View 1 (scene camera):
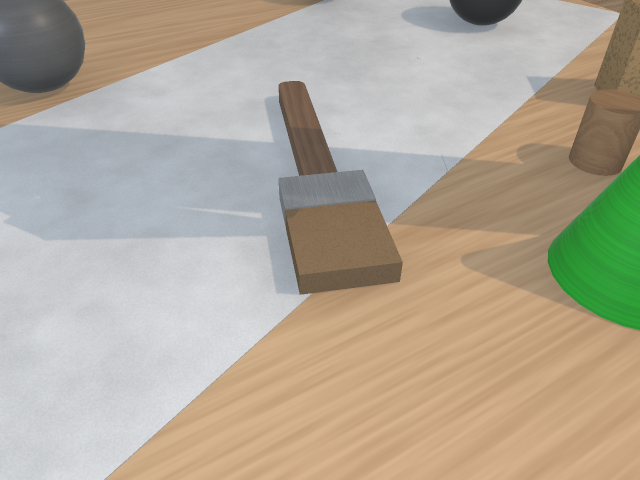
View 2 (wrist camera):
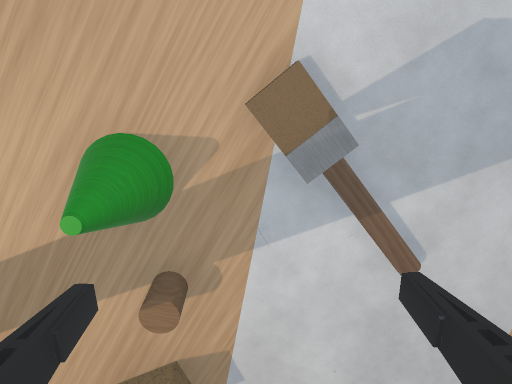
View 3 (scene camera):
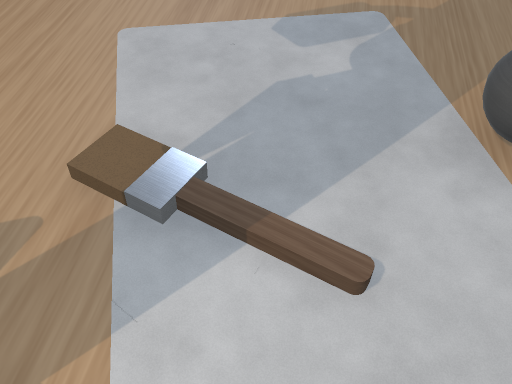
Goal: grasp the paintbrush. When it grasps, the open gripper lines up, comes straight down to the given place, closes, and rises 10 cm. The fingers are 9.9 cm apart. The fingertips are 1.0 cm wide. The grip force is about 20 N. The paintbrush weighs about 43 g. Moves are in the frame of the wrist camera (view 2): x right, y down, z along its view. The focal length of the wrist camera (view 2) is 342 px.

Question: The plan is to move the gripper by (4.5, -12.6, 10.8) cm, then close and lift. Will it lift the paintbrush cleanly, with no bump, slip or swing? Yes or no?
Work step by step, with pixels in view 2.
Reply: Open fingertips: (246, 47) and (399, 44)
Their height above the table: 1.1 cm
Way in: clear.
Between the pads: nothing. They close 0.4 cm to the side of it.
Answer: No

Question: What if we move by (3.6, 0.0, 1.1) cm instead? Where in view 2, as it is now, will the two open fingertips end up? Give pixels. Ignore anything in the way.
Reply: (213, 286) and (486, 277)

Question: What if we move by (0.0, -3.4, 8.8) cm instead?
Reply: (167, 191) and (336, 186)

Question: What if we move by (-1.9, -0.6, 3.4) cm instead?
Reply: (88, 256) and (321, 249)

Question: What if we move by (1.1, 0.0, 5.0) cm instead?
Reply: (170, 263) and (379, 256)

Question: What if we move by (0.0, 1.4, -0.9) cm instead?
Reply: (82, 352) and (411, 338)

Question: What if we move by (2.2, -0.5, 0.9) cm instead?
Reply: (171, 273) and (450, 264)

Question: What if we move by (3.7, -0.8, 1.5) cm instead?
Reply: (215, 262) and (481, 253)

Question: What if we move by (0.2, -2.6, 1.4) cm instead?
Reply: (121, 214) and (390, 206)
